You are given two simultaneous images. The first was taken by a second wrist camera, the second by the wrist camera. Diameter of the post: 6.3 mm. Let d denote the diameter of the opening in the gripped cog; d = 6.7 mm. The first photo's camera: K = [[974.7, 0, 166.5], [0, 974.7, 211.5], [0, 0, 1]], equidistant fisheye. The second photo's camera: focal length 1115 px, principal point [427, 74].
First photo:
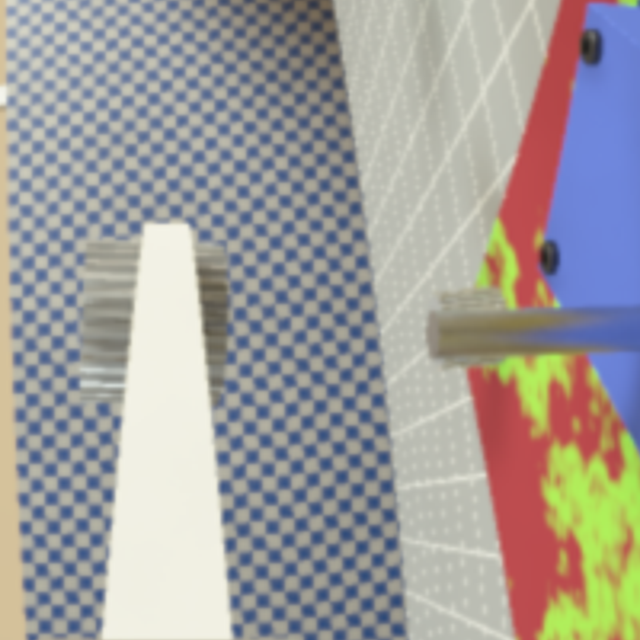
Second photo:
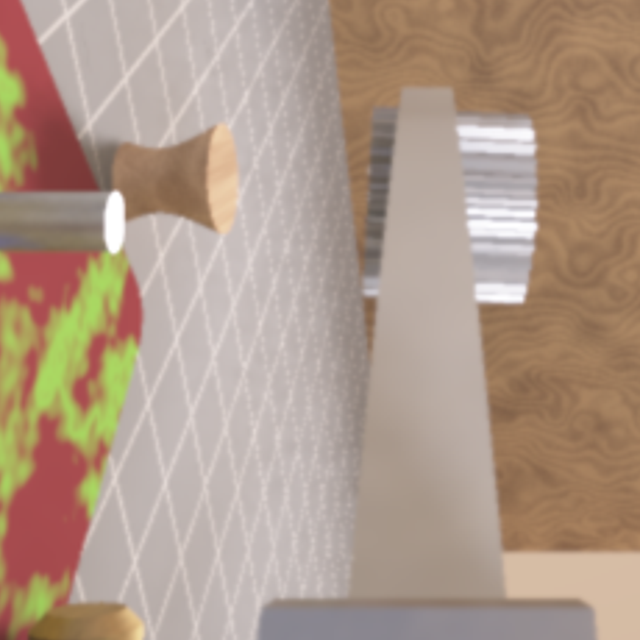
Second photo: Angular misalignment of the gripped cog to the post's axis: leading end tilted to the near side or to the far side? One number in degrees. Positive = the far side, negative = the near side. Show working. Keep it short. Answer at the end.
If it were straight, the gripped cog would be seen about 87° from end-on
It's seen about 90° from end-on
Its rear end leans 90 - 87 = 3° to the far side, so its leading end points to the near side
=> -3
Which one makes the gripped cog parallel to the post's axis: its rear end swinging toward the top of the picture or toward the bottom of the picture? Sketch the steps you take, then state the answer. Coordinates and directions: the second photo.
Leading end at [367, 200]
10 mm back along its center line: [459, 204]
If it were straight, that would be at [460, 200]
The difference has a component of 4.4 px toward the bottom of the picture
At about 9.3 px/mm, that's 4.4 / 9.3 = 0.5 mm
Its rear end leans asin(0.5 / 10) = 3° that way, so its leading end points toward the top of the picture
=> up
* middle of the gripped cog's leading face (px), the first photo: [218, 325]
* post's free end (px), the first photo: [432, 334]
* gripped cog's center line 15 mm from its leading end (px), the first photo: [98, 321]
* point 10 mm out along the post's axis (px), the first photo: [355, 336]
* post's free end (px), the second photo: [115, 222]
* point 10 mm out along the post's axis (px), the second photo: [208, 222]
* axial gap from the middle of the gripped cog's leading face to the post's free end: 27.0 mm
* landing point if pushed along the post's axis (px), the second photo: [117, 200]
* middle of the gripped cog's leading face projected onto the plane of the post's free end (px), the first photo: [428, 323]
